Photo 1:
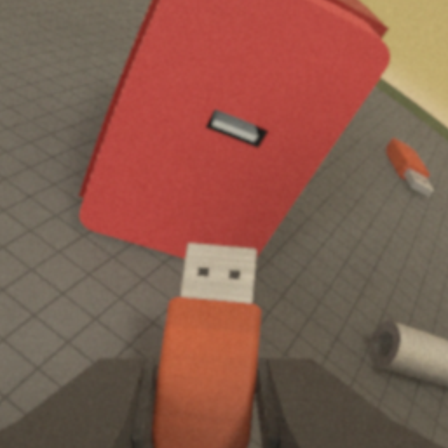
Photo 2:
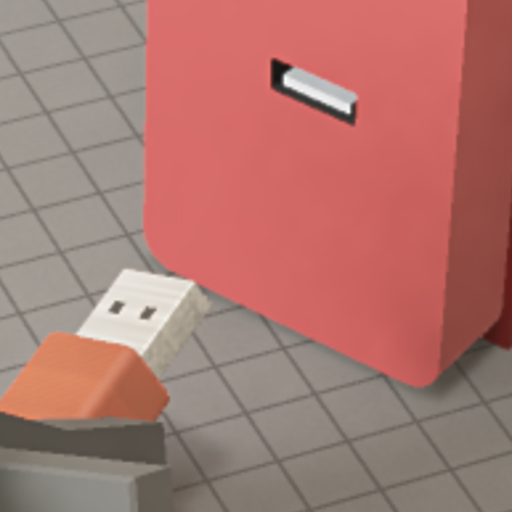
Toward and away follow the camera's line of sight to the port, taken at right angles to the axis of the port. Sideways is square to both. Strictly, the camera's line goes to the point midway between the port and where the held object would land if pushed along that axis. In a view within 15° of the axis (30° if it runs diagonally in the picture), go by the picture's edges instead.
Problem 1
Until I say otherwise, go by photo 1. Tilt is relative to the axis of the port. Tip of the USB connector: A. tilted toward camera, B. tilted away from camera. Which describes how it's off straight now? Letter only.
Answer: A
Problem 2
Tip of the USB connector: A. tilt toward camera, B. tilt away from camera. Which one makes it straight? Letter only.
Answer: B
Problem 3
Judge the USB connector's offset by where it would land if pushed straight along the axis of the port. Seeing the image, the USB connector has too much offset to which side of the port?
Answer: The left
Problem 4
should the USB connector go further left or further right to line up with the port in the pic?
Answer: further right
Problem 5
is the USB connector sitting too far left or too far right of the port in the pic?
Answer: too far left
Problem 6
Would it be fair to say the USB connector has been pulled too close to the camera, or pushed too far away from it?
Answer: pushed
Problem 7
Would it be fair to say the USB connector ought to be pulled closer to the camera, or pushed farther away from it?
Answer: pulled
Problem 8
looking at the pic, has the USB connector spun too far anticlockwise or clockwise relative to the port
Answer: anticlockwise
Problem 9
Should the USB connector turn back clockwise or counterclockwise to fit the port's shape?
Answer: clockwise
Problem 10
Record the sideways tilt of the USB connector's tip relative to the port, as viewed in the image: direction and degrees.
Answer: Right, 7.6°
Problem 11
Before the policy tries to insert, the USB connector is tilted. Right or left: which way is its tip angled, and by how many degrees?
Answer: Right, 7.6 degrees
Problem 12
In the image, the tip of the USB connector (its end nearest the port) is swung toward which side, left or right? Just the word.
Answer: right
